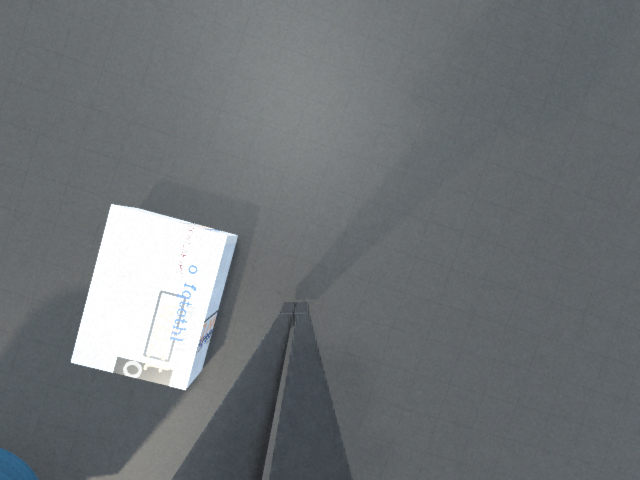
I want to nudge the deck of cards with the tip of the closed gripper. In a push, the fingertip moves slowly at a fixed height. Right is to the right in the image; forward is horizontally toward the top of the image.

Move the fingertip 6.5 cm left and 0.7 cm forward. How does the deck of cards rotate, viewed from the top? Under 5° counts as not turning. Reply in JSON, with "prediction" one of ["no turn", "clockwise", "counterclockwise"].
{"prediction": "no turn"}
